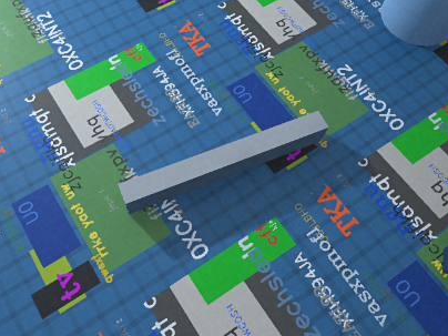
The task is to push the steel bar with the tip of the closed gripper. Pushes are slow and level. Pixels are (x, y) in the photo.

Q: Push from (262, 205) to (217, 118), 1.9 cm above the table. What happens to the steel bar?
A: It slides, and turns counterclockwise by about 35° (seen from above).
